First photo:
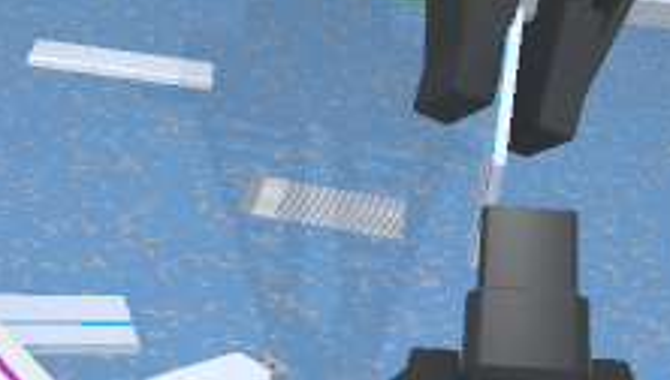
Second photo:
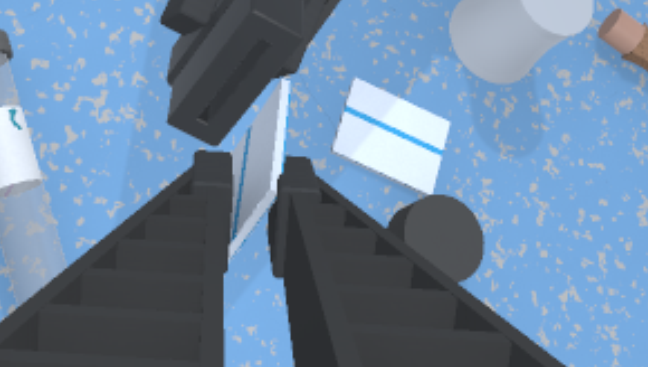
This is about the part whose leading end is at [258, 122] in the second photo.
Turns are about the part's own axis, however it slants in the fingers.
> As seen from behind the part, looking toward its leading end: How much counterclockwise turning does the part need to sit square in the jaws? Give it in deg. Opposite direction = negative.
23

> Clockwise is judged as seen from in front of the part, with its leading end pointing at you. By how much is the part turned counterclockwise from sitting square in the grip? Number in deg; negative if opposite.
23

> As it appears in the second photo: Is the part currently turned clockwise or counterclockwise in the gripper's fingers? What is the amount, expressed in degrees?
Clockwise, 23°
